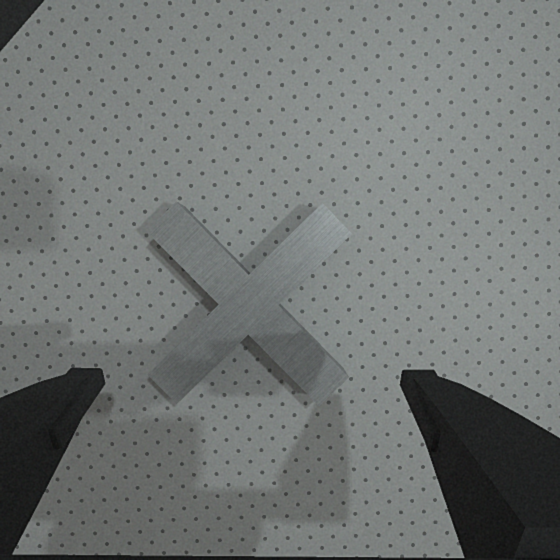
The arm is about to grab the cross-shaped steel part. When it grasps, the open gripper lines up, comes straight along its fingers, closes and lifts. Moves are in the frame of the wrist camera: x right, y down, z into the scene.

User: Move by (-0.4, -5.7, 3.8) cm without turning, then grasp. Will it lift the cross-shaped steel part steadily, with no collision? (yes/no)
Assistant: no

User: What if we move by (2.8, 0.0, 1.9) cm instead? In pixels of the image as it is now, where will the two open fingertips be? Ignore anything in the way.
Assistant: (201, 363) and (458, 364)

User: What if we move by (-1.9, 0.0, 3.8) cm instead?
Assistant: (102, 353) and (328, 354)

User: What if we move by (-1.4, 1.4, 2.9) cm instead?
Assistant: (104, 392) and (344, 393)

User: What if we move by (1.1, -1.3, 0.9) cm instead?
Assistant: (148, 333) and (423, 334)

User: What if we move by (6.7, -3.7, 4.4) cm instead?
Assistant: (298, 268) and (518, 269)

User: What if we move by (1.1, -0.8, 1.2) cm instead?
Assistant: (151, 345) and (420, 346)
